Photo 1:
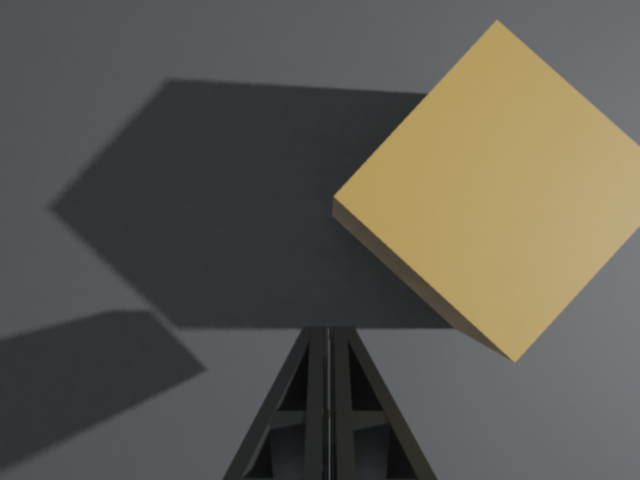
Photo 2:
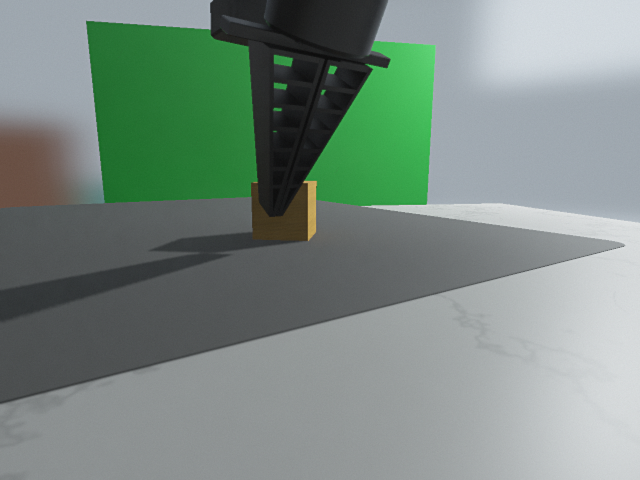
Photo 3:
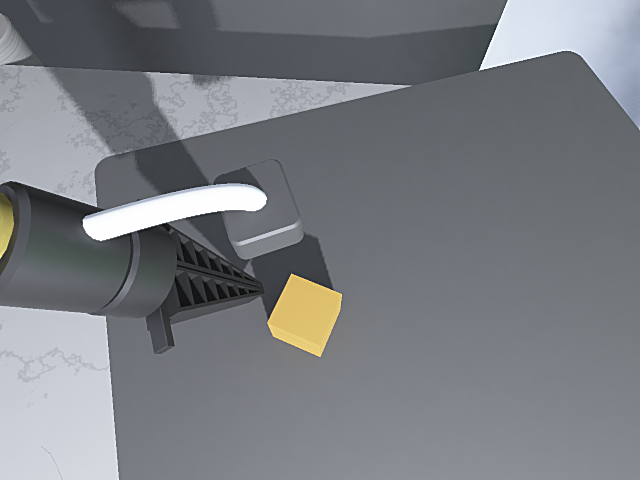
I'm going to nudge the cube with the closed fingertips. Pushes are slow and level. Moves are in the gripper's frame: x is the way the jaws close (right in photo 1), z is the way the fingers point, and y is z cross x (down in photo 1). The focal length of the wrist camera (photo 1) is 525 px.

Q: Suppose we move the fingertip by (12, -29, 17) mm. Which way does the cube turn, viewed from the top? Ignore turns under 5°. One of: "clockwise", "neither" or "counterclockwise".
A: clockwise
